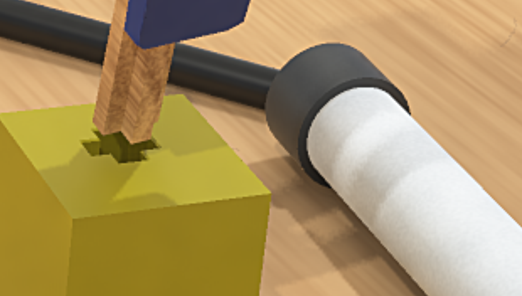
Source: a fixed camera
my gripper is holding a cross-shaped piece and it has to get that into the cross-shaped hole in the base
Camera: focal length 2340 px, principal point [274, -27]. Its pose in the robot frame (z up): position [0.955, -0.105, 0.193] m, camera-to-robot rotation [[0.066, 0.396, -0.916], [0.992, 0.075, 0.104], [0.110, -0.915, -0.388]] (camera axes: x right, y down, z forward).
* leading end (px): [125, 123]
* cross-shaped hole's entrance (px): [120, 144]
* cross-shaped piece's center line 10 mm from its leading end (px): [135, 70]
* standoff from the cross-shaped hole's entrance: 3.8 mm
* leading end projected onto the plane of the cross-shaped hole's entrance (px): [122, 146]
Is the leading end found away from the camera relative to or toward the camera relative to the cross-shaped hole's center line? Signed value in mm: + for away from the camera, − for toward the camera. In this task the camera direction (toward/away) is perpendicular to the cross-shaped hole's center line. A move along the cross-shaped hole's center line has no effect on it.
-0.7
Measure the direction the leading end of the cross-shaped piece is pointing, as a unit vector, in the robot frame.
[-0.23, -0.07, -0.97]
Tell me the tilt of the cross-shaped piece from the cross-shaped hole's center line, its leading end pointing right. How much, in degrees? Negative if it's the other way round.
-5
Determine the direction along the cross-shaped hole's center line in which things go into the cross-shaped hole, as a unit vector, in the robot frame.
[0.00, 0.00, -1.00]
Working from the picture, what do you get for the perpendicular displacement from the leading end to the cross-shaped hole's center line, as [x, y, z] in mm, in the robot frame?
[-0.8, -0.3, 0.0]
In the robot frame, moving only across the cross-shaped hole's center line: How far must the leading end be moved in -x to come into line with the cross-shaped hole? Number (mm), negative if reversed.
0.8
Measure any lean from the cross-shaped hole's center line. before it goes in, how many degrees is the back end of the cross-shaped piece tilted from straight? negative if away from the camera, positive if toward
+13°
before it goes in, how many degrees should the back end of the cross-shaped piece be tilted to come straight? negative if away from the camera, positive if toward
-13°
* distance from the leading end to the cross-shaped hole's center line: 0.8 mm
